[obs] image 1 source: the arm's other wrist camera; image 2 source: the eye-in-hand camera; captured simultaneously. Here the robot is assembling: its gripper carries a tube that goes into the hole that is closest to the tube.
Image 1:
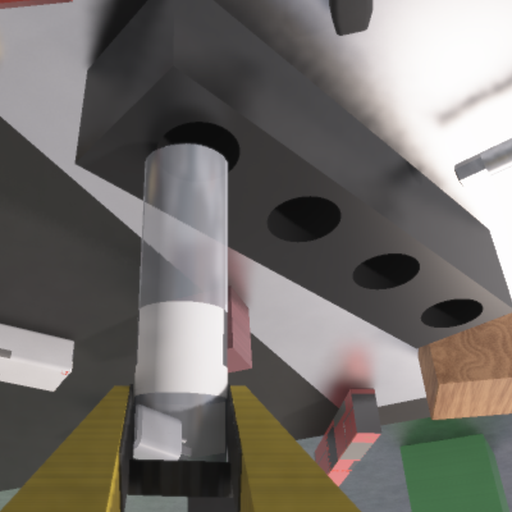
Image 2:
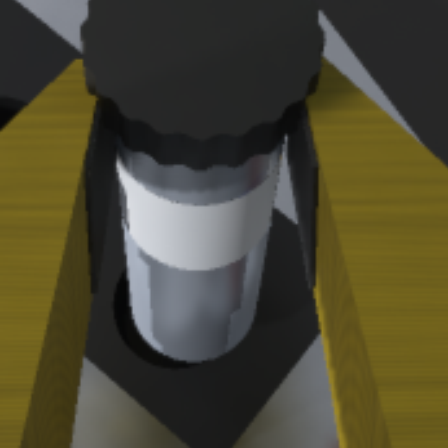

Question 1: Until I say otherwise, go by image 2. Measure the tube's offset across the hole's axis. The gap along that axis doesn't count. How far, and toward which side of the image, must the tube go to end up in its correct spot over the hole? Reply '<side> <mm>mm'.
left 3.5mm

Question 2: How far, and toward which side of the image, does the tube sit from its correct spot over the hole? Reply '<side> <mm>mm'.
right 3.5mm

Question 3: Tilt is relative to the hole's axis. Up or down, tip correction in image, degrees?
Up 15°

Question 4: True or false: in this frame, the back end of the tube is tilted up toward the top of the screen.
True
